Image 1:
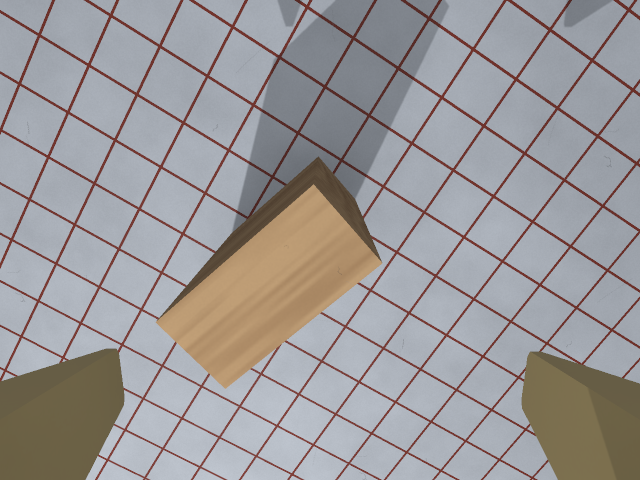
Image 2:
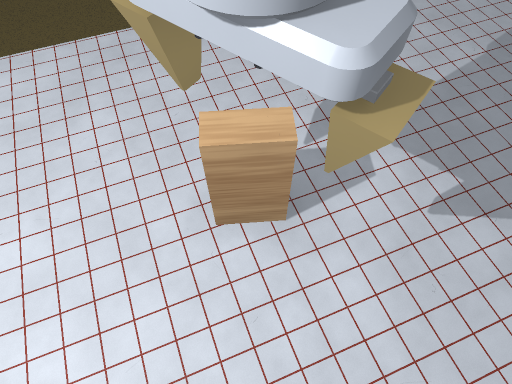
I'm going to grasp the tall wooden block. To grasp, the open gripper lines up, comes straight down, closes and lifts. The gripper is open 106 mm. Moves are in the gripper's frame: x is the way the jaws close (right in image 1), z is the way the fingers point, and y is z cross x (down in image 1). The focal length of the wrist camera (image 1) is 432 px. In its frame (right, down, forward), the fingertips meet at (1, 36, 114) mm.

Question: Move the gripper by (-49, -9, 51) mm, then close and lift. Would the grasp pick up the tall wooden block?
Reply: No.

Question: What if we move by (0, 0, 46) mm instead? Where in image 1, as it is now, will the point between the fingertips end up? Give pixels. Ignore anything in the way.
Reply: (322, 306)

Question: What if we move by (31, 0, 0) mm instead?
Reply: (441, 377)

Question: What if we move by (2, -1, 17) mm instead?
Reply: (330, 343)
